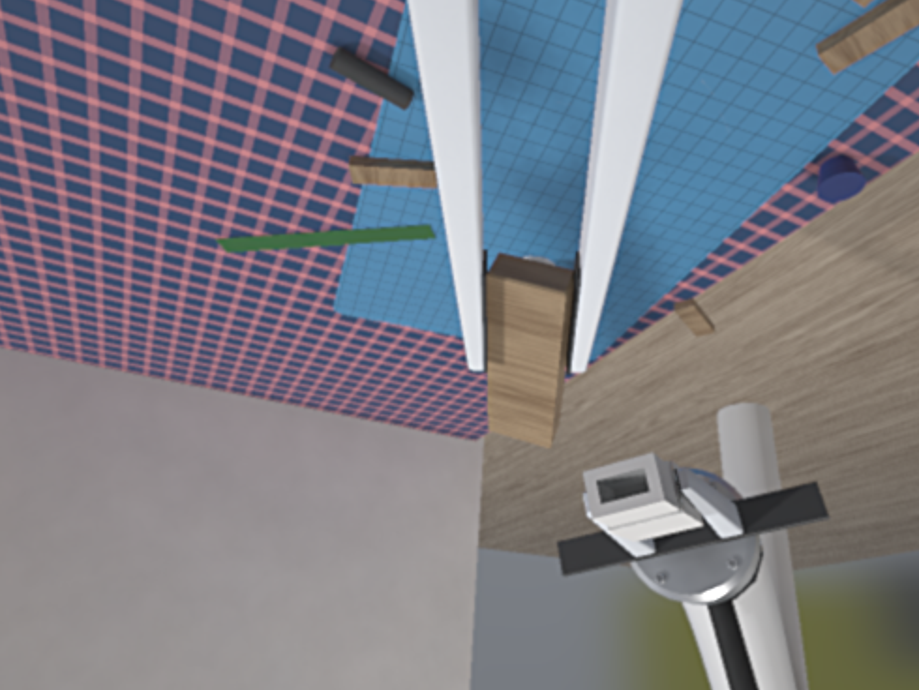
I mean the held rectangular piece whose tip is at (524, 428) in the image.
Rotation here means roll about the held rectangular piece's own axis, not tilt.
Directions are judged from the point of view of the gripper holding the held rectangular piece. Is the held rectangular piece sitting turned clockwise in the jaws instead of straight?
yes
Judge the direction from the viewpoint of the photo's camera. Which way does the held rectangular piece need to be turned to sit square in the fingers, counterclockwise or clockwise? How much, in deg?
counterclockwise, 18°
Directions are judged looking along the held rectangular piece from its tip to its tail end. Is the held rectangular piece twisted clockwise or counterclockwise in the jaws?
counterclockwise
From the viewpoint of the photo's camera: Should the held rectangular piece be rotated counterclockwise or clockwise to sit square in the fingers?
counterclockwise
